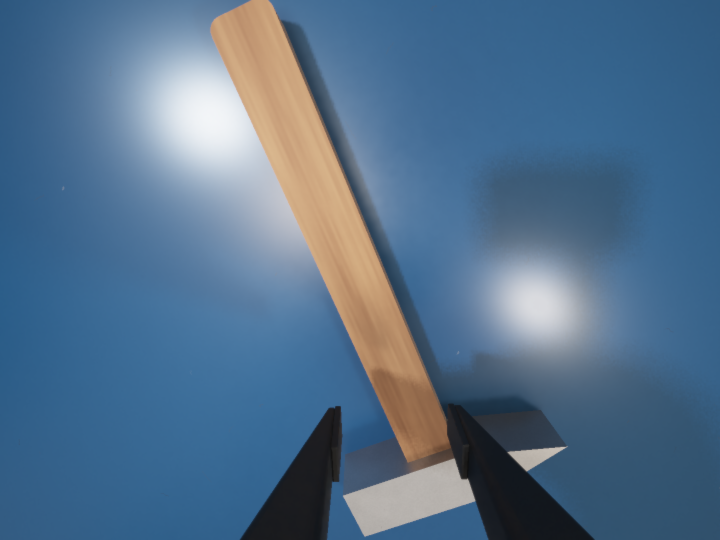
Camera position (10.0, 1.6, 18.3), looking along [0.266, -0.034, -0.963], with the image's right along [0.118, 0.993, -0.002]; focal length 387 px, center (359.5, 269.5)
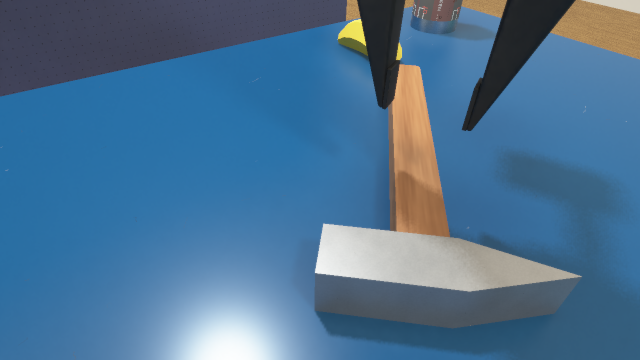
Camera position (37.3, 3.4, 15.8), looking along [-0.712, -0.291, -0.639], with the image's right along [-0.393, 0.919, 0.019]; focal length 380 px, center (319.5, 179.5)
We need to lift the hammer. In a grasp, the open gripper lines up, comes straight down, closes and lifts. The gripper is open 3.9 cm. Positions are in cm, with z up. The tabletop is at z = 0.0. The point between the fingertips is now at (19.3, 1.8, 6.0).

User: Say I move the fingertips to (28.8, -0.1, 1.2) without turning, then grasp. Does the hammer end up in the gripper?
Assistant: No

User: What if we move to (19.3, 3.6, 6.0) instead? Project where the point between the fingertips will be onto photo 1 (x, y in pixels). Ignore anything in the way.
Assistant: (441, 414)

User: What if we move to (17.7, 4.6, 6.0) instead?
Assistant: (466, 373)
